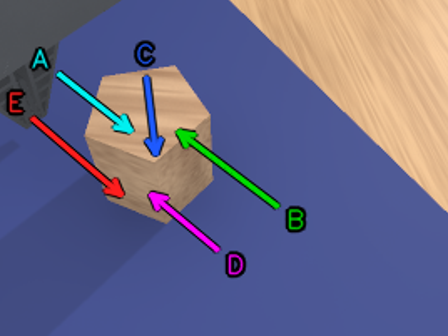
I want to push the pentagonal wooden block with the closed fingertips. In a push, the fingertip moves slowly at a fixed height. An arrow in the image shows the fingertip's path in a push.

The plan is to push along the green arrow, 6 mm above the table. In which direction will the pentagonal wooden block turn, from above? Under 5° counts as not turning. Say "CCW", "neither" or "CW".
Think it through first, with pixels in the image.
The push goes from (276, 205) to (179, 132).
In the image, it goes mostly left.
The center of mass is at (152, 145). Projected to the push's height, it's at (156, 167).
The push's line passes above the center of mass.
Pushing left, above the center of mass, turns it counterclockwise.
Answer: CCW
